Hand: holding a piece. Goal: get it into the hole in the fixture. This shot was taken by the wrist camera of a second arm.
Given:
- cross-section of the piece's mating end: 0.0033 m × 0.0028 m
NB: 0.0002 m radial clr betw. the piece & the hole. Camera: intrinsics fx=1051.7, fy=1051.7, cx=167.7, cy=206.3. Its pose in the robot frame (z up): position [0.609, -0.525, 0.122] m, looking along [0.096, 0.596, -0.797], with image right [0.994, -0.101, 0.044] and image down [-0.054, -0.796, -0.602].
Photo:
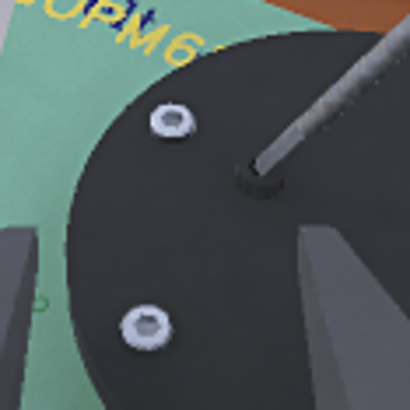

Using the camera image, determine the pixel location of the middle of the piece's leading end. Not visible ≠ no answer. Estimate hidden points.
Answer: (263, 168)
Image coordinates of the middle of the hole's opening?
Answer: (262, 166)
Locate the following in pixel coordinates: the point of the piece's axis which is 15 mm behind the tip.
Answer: (331, 105)
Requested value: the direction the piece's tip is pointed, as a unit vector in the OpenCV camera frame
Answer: [-0.50, 0.49, 0.72]
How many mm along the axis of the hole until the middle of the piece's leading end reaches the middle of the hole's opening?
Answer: 1.1 mm
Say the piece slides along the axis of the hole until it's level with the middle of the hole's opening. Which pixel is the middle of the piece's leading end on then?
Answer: (262, 173)
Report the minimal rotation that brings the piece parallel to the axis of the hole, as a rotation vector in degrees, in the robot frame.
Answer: [-5, -27, 0]
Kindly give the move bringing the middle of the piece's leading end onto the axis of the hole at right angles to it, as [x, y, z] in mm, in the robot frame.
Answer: [0.2, 1.3, 0.0]
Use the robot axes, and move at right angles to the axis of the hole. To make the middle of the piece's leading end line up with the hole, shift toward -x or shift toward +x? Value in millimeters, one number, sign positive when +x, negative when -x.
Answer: 0.2
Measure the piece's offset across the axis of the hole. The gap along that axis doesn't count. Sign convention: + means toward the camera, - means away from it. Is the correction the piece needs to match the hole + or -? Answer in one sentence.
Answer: The correction is -.
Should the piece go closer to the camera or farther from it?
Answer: Farther
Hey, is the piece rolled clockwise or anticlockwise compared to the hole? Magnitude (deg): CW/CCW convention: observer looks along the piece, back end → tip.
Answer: Hard to tell from this view: somewhere between 2° clockwise and 43° anticlockwise. A closer look or another angle would help.
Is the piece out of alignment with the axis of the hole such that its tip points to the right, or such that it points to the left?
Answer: left
